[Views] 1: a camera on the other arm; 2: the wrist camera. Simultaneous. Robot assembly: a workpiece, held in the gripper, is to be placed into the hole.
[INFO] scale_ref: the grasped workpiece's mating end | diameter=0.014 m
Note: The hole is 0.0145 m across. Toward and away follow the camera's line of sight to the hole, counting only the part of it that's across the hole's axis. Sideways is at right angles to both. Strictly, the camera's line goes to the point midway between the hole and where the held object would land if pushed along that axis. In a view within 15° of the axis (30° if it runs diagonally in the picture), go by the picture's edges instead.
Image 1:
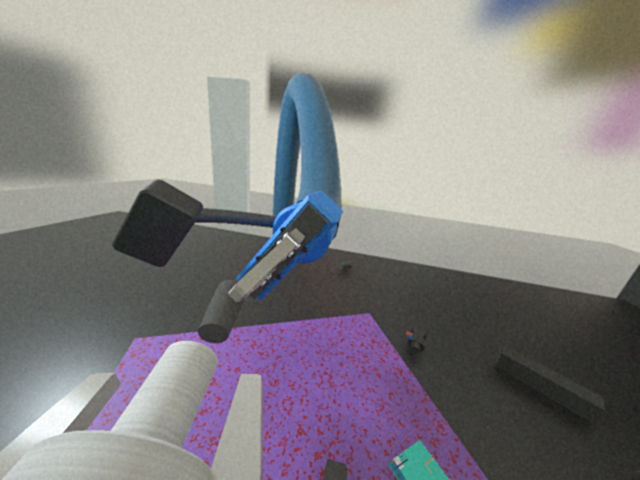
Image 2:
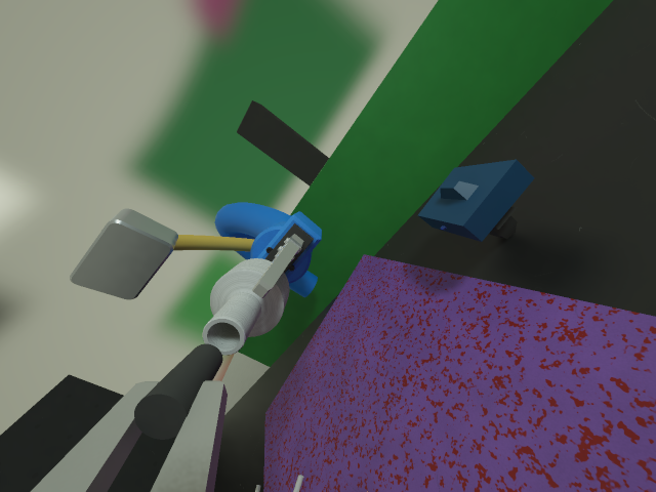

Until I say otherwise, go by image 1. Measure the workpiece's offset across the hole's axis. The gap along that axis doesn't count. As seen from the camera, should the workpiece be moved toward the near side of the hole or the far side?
far
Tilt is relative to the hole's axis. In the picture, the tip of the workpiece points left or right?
right
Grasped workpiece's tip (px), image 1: [213, 333]
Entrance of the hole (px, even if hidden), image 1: [192, 357]
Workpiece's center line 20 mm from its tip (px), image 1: [228, 299]
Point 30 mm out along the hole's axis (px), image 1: [223, 302]
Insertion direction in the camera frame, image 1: [0.01, 0.45, -0.90]
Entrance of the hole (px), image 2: [223, 337]
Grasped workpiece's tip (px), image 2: [207, 358]
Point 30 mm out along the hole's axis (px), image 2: [183, 393]
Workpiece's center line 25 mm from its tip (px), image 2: [164, 412]
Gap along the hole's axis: 1.06 cm
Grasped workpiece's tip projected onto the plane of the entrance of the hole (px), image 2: [218, 341]
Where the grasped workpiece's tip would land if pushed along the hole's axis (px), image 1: [201, 357]
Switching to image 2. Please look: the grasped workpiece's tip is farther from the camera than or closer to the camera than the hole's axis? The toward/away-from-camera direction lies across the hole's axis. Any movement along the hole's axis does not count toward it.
Farther
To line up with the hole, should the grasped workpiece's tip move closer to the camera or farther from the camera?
Closer
